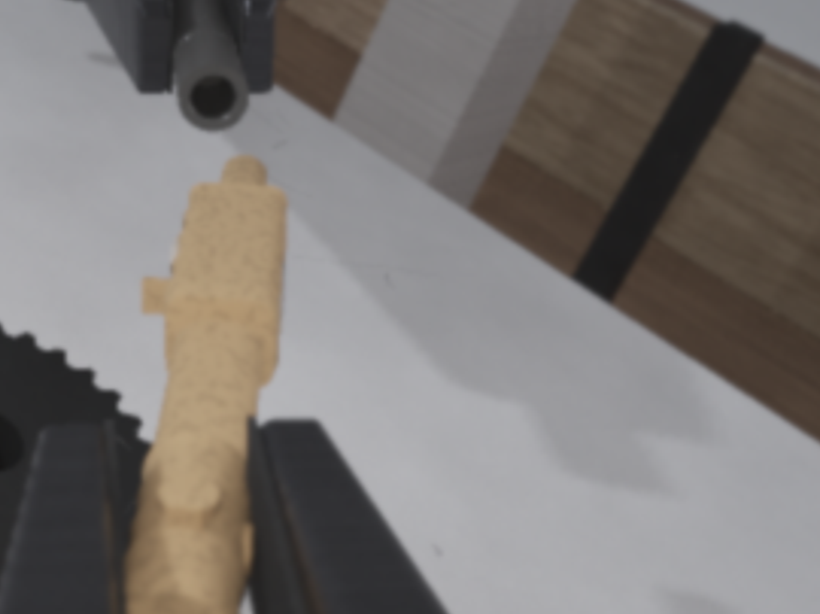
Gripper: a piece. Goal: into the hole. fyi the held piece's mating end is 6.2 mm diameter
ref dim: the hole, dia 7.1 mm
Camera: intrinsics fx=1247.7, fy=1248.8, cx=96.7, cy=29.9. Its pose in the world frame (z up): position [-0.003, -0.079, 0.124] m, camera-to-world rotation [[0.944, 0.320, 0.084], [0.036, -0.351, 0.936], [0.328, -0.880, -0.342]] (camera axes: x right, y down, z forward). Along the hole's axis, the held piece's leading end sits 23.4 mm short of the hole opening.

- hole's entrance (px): [213, 98]
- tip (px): [244, 174]
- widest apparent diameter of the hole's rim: 46 px
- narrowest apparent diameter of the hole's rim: 43 px
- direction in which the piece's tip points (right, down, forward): [0.17, -0.30, 0.94]
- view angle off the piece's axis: 24.2°
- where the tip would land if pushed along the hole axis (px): [230, 112]

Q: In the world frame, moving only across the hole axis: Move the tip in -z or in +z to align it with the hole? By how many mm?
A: +z, 1 mm

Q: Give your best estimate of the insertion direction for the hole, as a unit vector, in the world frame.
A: [0.00, 1.00, -0.06]

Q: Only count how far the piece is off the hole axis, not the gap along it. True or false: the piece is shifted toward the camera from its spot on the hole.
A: False

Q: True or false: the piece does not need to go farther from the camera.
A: True

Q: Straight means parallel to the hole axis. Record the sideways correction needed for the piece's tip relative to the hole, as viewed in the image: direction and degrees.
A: Left, 8.8°

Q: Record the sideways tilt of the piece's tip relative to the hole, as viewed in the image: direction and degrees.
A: Right, 8.8°

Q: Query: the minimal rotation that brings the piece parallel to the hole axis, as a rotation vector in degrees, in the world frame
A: [-3, 0, 8]

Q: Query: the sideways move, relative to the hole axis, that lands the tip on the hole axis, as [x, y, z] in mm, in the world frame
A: [-3.2, 0.1, 1.2]
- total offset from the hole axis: 3 mm
